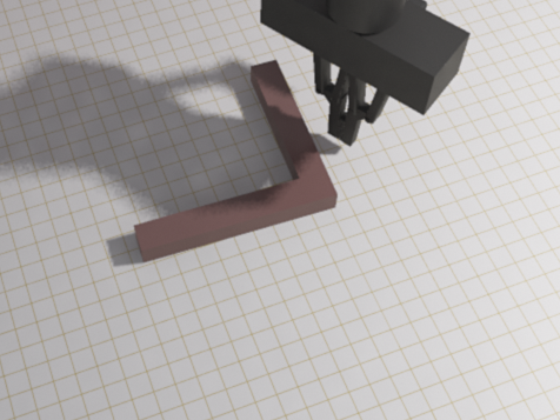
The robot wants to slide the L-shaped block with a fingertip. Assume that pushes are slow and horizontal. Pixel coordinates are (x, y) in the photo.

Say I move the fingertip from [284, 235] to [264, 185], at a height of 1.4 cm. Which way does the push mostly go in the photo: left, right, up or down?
up

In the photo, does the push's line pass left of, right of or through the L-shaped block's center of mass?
Through it

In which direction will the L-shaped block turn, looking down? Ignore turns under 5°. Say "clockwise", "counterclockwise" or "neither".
neither
